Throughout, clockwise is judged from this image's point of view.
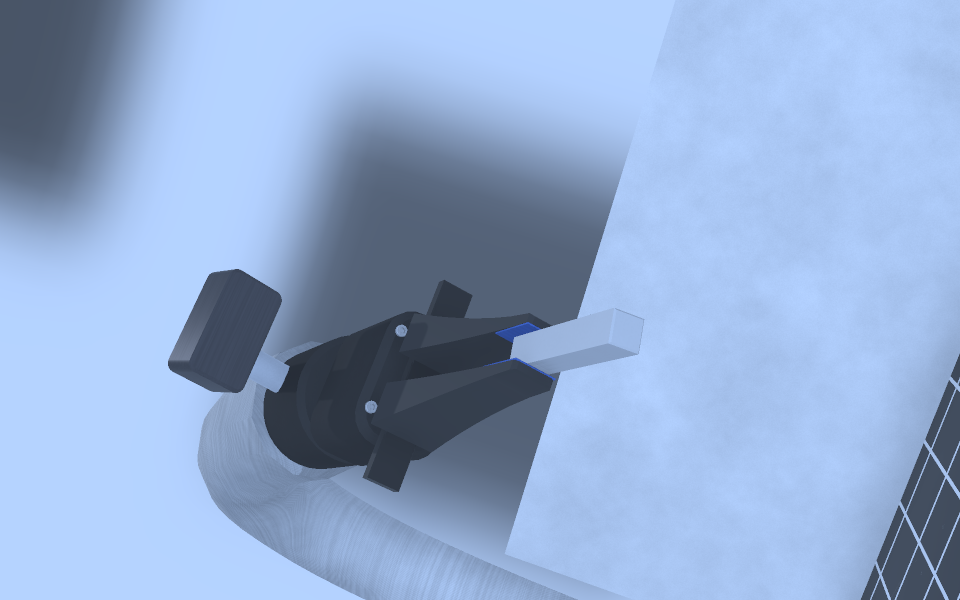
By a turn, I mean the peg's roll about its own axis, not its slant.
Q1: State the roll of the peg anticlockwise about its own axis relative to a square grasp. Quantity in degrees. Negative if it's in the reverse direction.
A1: 9
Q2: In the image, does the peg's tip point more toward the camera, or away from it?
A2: toward
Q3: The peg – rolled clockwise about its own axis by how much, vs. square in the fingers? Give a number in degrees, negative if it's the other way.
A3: -9
